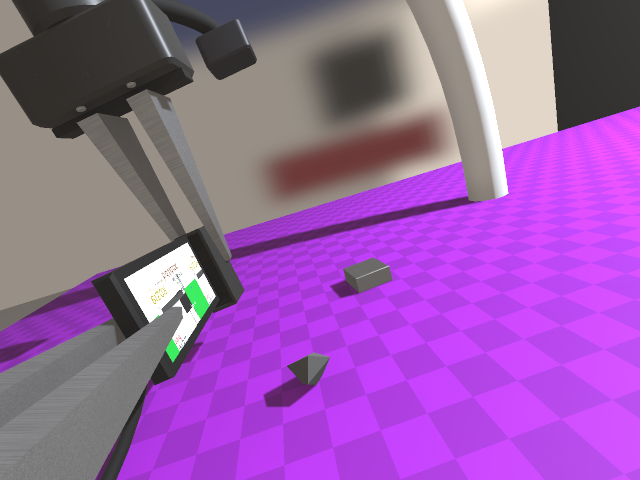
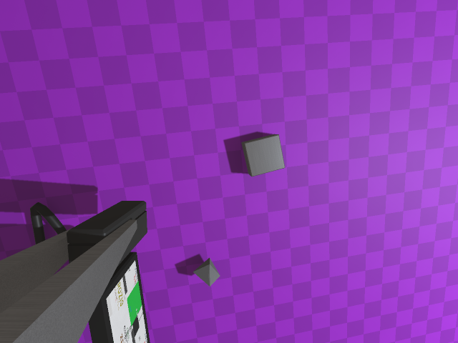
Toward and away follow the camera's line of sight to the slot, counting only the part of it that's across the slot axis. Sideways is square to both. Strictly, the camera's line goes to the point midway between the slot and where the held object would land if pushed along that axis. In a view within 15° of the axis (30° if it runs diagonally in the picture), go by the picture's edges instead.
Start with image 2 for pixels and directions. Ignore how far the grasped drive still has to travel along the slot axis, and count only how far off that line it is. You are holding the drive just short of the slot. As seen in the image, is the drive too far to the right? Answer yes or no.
No
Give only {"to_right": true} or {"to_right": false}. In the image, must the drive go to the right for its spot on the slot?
{"to_right": true}
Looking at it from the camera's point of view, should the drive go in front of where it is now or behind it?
behind
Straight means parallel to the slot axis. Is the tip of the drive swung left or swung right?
It's swung left.
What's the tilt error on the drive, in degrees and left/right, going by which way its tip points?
5° left
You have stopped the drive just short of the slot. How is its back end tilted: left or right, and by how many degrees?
Right, 5°
